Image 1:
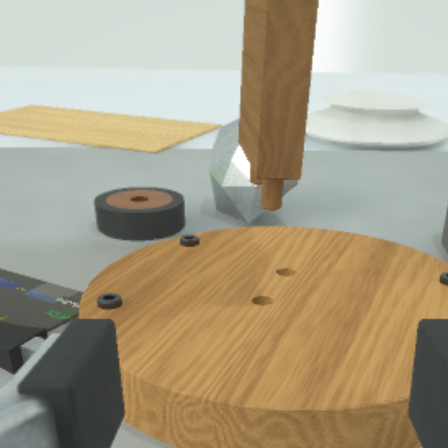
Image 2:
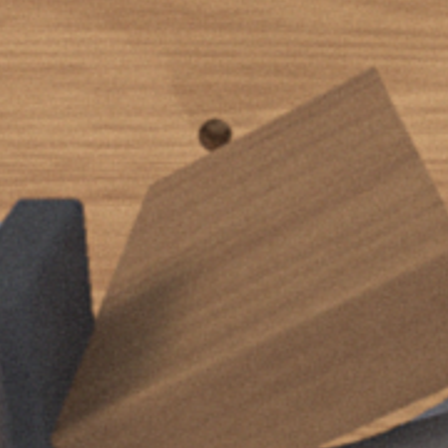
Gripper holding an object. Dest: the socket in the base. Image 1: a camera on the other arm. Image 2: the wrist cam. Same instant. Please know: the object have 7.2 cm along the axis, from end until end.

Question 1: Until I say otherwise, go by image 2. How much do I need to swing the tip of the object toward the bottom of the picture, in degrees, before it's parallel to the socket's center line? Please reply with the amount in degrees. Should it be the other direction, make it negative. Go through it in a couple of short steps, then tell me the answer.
Tip at (277,143)
50 mm back along its center line: (277,282)
If it were straight, that would be at (276,254)
The difference has a component of 27.7 px toward the bottom of the picture
At about 10.57 px/mm, that's 27.7 / 10.57 = 2.6 mm
Its back end leans asin(2.6 / 50) = 3° that way, so its tip points toward the top of the picture
So: 3

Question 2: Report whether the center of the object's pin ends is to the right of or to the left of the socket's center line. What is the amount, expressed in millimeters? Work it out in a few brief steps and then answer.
Tip at (277,143), socket at (277,135)
Gap along the axis ≈ 23.7 mm
Pushed straight in, it lands at (277,114)
Its miss has a component of 0.3 px left
Scale that way ≈ 6.26 px/mm
Offset = 0.3 / 6.26 = 0.0 mm
So: 0.0 mm

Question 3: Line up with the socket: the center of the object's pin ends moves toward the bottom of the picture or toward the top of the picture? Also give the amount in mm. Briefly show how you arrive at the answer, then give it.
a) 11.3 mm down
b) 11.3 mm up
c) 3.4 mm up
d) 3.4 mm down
Tip at (277,143), socket at (277,135)
Gap along the axis ≈ 23.7 mm
Pushed straight in, it lands at (277,114)
Its miss has a component of 21.4 px toward the top of the picture
Scale that way ≈ 6.28 px/mm
Offset = 21.4 / 6.28 = 3.4 mm
So: d

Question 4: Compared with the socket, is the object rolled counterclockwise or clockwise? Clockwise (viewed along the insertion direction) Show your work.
Across its tip, its midline runs from (198,185) to (358,100)
Matched to the socket, that would run from (186,143) to (368,143)
So it's rolled about 28° counterclockwise
So: Counterclockwise

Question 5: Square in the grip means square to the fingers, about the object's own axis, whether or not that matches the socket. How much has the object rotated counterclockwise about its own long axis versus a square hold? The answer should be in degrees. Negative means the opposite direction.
28
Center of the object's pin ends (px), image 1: (264,194)
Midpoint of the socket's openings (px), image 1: (274,285)
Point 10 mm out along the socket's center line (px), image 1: (275,249)
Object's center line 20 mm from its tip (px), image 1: (270,107)
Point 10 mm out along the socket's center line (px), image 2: (277,148)
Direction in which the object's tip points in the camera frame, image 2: [0.00, -0.41, 0.91]
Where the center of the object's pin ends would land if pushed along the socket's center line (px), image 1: (262,283)
